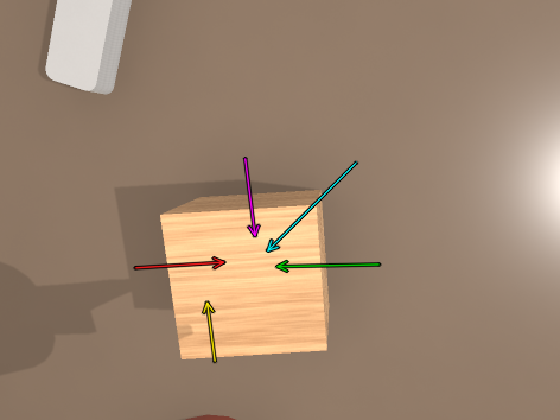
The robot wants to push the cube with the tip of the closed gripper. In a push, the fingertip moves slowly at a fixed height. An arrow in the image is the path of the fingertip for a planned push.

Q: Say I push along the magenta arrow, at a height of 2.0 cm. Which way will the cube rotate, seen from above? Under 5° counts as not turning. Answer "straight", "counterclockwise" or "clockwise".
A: straight
